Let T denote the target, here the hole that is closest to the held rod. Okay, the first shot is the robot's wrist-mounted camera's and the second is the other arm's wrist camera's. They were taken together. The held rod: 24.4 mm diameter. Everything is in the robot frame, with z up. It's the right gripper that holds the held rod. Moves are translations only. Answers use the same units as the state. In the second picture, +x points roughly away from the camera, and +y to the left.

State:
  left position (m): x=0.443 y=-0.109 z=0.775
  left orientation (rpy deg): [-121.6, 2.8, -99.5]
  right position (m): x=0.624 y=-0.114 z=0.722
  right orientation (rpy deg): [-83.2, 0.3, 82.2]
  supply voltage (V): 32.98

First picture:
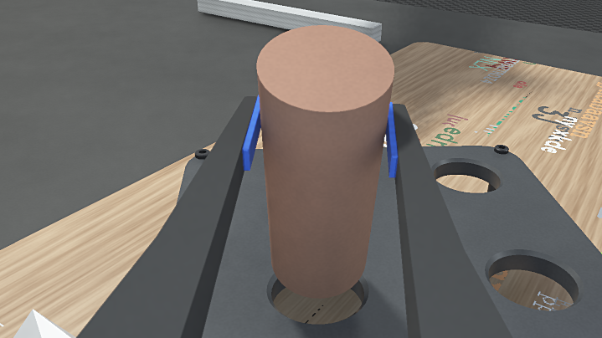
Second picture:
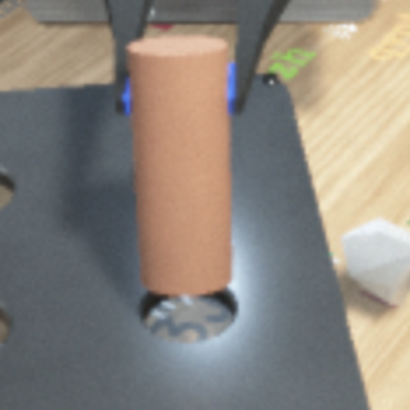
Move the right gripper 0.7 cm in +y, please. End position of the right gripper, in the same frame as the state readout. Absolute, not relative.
x=0.624 y=-0.107 z=0.722
